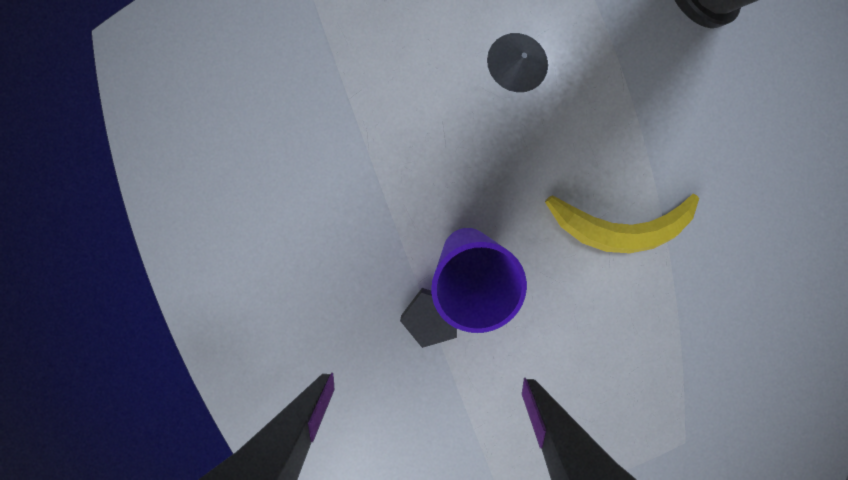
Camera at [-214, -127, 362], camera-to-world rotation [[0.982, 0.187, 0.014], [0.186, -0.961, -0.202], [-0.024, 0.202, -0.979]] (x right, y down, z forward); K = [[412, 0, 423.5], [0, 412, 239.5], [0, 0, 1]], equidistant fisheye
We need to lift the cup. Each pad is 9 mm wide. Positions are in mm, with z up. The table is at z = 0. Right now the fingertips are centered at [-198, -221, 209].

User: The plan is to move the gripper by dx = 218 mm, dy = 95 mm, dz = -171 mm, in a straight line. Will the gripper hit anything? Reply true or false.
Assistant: false

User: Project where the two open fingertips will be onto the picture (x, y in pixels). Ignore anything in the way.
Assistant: [650, 213] and [719, 217]

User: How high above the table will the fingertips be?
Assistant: 38 mm
